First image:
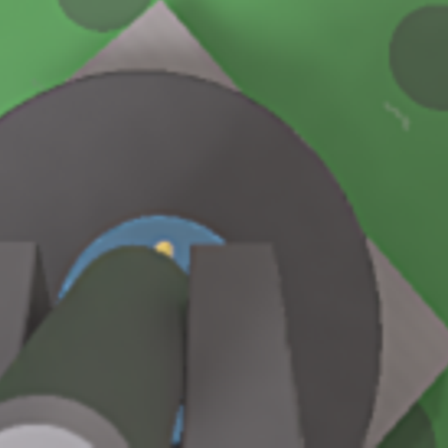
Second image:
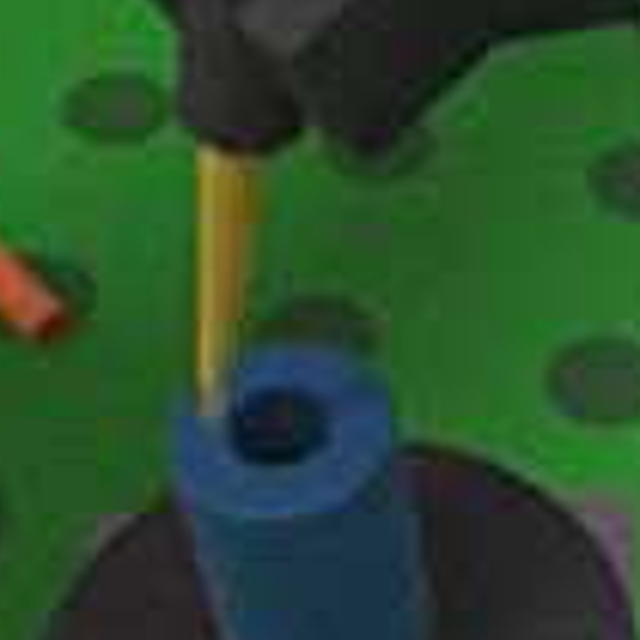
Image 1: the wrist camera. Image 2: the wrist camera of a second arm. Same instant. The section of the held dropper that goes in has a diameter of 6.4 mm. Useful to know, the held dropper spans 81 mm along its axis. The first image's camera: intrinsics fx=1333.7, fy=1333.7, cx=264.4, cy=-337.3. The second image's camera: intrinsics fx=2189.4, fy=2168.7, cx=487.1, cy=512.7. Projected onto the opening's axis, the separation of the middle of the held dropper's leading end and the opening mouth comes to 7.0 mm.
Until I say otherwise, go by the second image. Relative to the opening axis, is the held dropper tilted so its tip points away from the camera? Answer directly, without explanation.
no
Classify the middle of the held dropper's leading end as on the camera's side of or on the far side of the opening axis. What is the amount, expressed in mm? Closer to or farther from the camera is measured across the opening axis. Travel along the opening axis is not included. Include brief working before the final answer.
Tip at [209, 420], opening at [280, 426]
Gap along the axis ≈ 7.0 mm
Pushed straight in, it lands at [223, 467]
Its miss has a component of 26.8 px towards the camera
Scale that way ≈ 7.93 px/mm
Offset = 26.8 / 7.93 = 3.4 mm
Answer: camera's side, 3.4 mm
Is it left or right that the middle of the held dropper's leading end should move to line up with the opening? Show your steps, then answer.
Tip at [209, 420], opening at [280, 426]
Gap along the axis ≈ 7.0 mm
Pushed straight in, it lands at [223, 467]
Its miss has a component of 65.5 px left
Scale that way ≈ 10.61 px/mm
Offset = 65.5 / 10.61 = 6.2 mm
Answer: right
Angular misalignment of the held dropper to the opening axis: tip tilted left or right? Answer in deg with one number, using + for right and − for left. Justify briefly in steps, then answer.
Tip at [209, 420]
30 mm back along its center line: [236, 157]
If it were straight, that would be at [143, 183]
The difference has a component of 97.2 px right
At about 12.34 px/mm, that's 97.2 / 12.34 = 7.9 mm
Its tail end leans asin(7.9 / 30) = 15° that way, so its tip points left
Answer: -15
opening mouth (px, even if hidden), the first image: [157, 326]
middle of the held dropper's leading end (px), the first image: [165, 247]
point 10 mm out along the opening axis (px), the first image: [159, 319]
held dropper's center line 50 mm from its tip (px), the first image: [109, 365]
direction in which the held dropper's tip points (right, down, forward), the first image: [0.00, 0.26, 0.97]
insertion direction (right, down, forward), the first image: [-0.09, 0.49, 0.87]
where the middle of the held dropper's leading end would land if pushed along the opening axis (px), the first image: [163, 255]
